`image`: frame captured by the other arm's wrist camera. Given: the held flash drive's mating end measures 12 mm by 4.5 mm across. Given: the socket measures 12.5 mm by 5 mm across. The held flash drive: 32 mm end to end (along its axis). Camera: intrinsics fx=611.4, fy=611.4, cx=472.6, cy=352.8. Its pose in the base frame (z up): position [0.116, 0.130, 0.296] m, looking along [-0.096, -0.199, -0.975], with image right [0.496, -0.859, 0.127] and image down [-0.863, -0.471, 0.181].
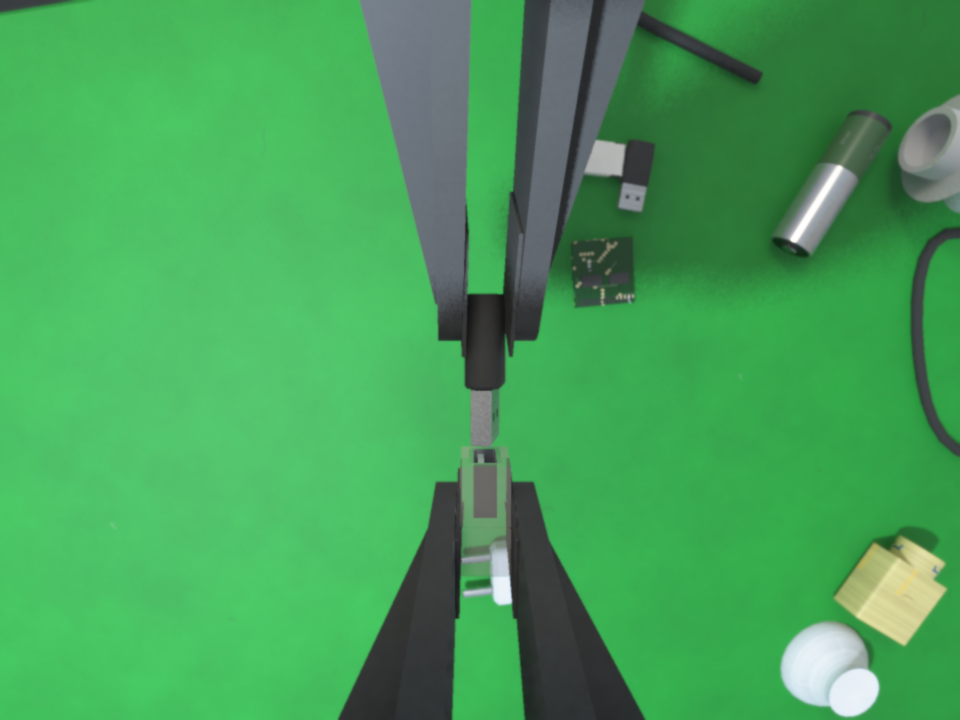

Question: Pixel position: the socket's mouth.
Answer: [484, 455]

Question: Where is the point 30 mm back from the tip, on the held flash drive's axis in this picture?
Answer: [485, 302]

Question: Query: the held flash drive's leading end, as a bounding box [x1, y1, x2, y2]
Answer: [470, 433, 499, 446]

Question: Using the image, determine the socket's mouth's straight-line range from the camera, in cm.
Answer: 13.9 cm

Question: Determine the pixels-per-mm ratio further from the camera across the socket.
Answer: 1.1

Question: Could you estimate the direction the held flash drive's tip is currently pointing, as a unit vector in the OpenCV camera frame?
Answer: [0.00, 1.00, 0.08]

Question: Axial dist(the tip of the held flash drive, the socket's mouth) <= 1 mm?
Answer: no

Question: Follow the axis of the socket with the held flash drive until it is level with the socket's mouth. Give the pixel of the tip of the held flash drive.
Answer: [485, 458]

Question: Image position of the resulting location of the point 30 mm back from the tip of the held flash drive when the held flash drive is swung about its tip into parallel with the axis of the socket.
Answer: [485, 302]

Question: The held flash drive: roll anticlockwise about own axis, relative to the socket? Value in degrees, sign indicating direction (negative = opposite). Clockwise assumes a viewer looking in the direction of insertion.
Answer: -11

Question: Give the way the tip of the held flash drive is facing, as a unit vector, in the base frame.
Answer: [-0.87, -0.49, 0.10]

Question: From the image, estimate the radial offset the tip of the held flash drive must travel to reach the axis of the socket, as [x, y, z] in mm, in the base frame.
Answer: [-0.1, -0.3, -2.2]

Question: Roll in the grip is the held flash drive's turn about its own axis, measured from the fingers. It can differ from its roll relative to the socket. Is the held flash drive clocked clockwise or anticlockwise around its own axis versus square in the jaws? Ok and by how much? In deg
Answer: clockwise, 14 deg

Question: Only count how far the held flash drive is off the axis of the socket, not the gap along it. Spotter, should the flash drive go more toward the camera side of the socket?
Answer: No

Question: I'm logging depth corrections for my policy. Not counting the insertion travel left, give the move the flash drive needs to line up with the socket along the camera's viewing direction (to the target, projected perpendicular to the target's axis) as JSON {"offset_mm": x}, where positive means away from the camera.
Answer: {"offset_mm": 2.2}

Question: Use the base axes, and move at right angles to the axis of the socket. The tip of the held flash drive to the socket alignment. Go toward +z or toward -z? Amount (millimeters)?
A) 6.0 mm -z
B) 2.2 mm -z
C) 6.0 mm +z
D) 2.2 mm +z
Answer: B
